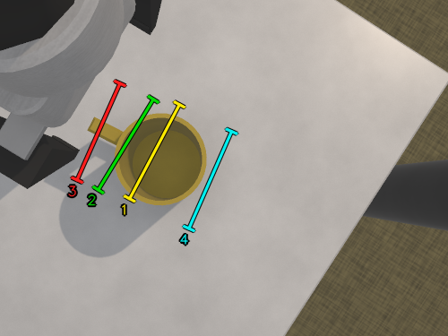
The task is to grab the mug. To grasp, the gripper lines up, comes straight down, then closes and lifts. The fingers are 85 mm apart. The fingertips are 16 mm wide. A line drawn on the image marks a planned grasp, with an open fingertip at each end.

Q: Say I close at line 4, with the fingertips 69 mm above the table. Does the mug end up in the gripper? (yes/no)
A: no
